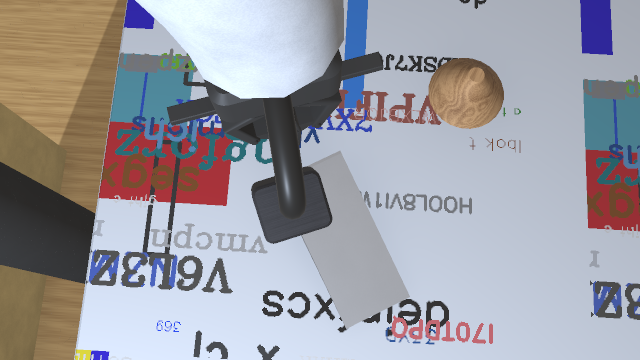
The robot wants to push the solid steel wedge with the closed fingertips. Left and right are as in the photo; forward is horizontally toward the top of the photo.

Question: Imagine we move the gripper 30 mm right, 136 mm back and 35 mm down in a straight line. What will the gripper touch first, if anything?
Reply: The solid steel wedge
